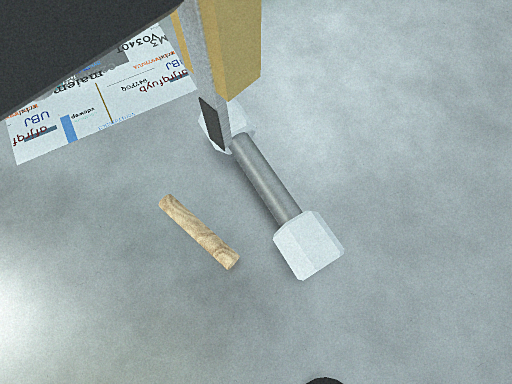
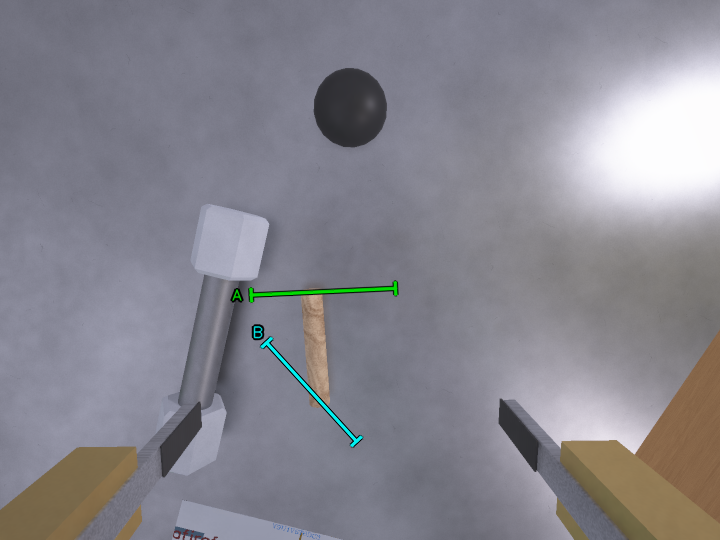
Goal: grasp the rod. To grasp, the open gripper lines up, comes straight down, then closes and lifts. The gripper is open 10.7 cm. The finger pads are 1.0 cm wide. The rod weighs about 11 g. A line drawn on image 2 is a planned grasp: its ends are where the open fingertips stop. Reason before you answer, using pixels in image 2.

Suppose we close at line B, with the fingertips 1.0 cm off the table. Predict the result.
Open fingertips: (266, 342) and (356, 441)
Way in: clear.
The fingers overlap it by 0.6 cm from their tips.
They meet a corner or a slope.
That's too steep for friction to hold.
Answer: It slips out as the fingers close.
